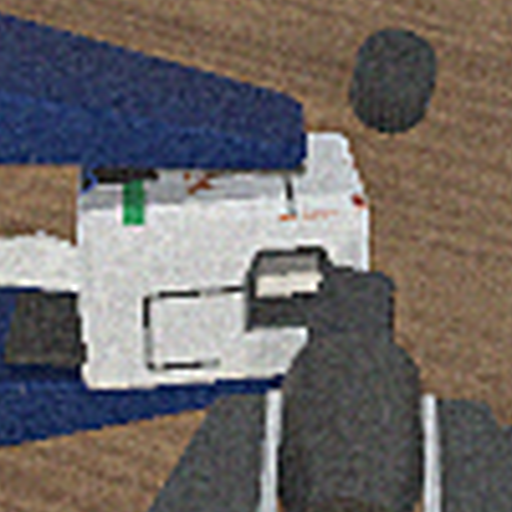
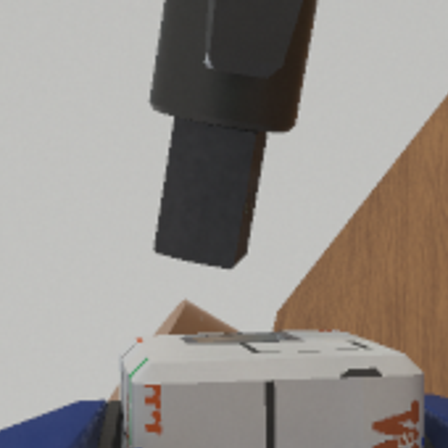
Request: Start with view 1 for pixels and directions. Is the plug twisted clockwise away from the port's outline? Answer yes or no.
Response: Yes
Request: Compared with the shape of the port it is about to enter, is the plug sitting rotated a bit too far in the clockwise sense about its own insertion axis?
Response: Yes
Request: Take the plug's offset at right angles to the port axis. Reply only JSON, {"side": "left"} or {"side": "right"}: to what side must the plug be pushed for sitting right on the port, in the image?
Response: {"side": "left"}
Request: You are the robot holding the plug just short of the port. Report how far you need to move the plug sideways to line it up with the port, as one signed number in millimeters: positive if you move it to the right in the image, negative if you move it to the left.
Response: -6.2 mm
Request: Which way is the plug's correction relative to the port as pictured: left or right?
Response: Left
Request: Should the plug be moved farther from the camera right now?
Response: Yes
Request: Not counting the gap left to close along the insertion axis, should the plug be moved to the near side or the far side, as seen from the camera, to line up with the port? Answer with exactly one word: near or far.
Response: far
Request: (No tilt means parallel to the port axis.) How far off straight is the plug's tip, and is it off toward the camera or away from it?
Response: 8°, toward the camera
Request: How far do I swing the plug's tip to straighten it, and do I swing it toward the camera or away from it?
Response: 8°, away from the camera
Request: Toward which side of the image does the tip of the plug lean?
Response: Right
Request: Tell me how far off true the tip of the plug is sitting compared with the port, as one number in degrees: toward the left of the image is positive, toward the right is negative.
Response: -11°
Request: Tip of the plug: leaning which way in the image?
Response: Right
